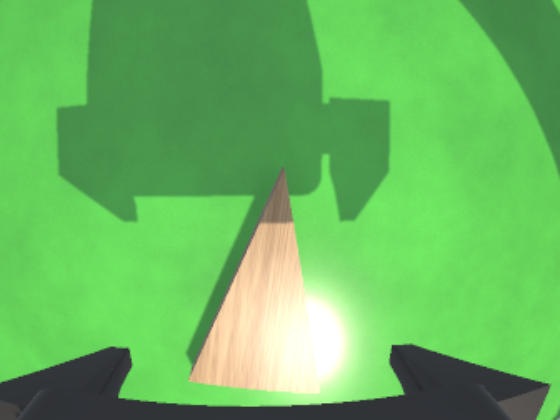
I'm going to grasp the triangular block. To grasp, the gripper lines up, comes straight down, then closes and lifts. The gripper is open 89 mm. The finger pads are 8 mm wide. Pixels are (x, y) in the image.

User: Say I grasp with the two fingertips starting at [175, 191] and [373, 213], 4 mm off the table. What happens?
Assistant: It's held firmly, and lifts cleanly.
